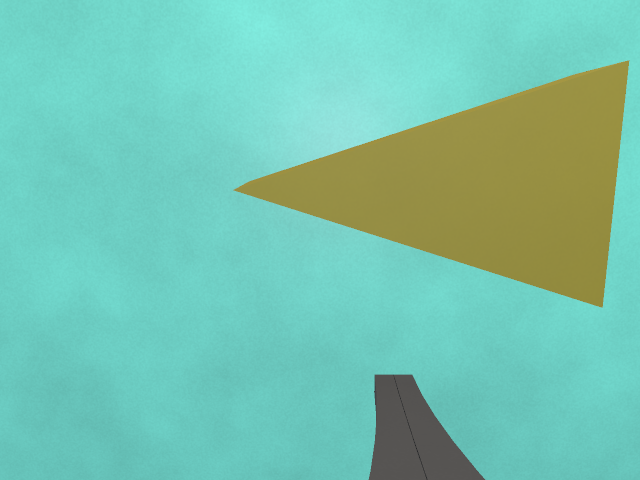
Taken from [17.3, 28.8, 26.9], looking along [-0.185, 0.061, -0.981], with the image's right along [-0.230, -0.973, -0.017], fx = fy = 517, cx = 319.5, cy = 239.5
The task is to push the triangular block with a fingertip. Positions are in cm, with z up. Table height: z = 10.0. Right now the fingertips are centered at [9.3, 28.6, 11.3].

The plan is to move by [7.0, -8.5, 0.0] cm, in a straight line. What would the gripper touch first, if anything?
The triangular block

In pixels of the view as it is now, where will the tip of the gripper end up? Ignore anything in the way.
[632, 104]

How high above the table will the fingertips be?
1.3 cm
